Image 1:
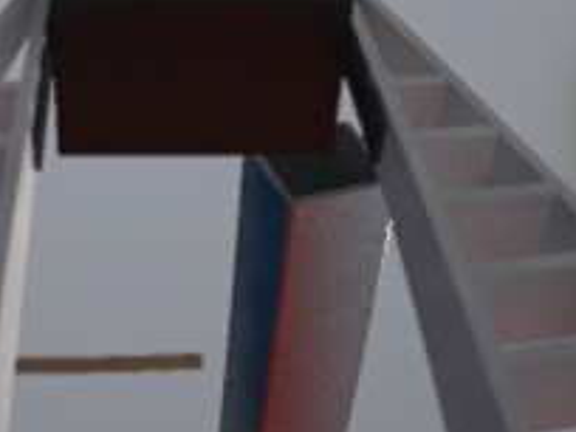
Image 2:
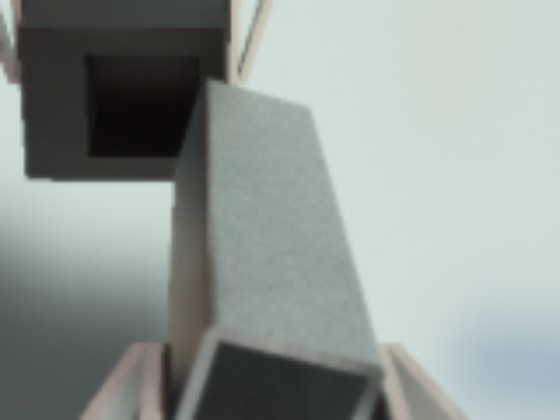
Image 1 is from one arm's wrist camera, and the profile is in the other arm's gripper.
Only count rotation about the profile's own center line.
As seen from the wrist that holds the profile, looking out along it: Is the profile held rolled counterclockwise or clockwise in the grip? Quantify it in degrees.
16 degrees clockwise
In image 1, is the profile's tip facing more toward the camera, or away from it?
toward
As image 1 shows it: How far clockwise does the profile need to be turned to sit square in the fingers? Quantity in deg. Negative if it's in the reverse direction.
16
